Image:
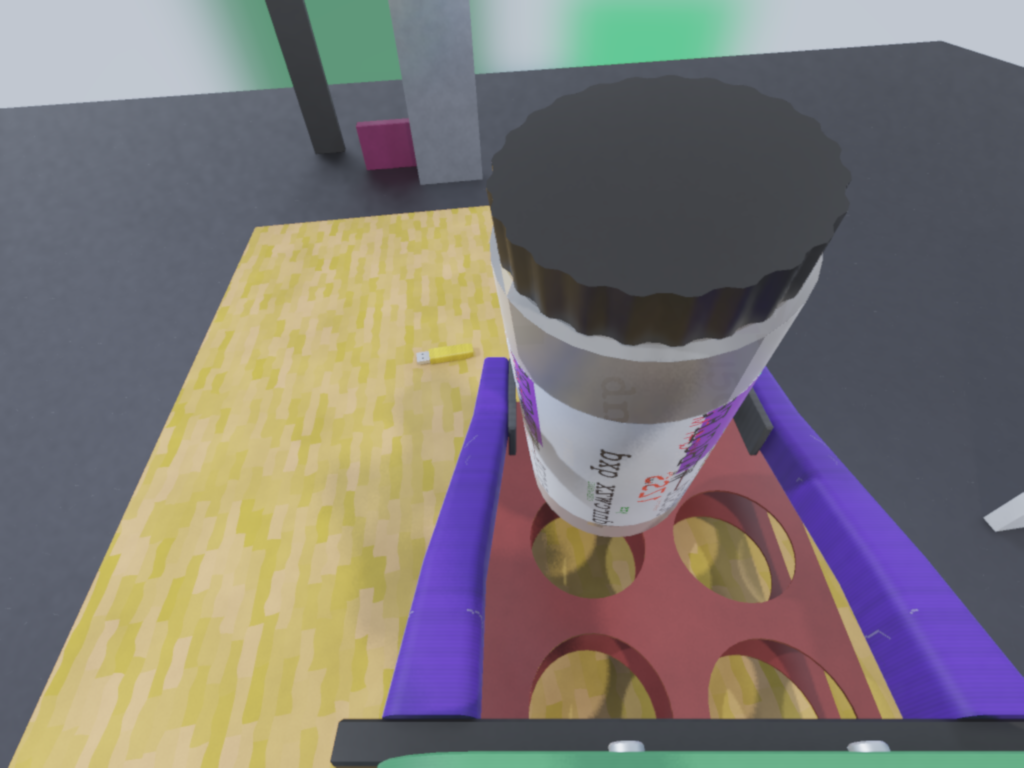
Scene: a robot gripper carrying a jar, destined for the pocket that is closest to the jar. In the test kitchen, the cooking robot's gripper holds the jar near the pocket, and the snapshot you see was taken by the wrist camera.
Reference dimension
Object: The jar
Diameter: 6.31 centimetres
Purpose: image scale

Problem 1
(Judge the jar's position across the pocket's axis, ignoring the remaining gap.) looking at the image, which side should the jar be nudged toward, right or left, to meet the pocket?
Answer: left
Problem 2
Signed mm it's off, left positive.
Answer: -1.7 mm
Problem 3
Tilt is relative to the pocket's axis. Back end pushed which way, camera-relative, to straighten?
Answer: Away from the camera.
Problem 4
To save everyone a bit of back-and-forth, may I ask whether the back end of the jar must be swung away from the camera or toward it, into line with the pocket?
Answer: Away
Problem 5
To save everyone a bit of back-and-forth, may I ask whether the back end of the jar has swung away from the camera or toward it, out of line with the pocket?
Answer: Toward
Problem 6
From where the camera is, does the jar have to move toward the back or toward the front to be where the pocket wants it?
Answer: back
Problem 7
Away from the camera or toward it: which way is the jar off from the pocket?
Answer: toward
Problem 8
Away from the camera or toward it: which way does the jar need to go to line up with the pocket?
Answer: away
